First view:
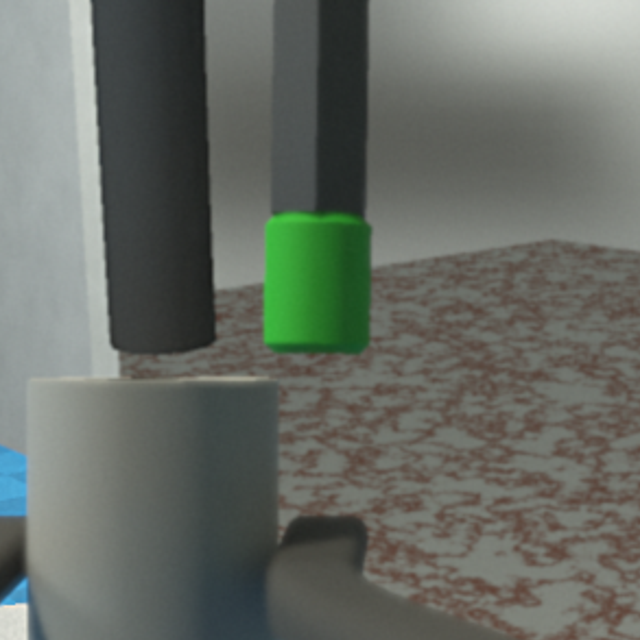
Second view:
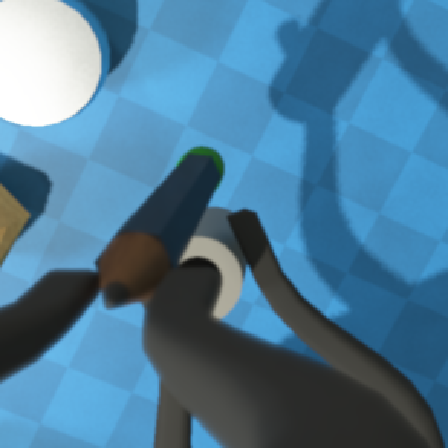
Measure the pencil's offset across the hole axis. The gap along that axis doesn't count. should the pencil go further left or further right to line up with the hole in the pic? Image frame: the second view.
further left
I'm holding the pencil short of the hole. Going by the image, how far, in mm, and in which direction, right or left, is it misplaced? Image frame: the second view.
1.5 mm, right
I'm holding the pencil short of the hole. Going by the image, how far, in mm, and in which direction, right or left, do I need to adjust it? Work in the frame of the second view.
1.5 mm, left
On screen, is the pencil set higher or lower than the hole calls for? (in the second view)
higher
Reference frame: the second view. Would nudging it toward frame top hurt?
Yes
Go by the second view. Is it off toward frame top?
Yes
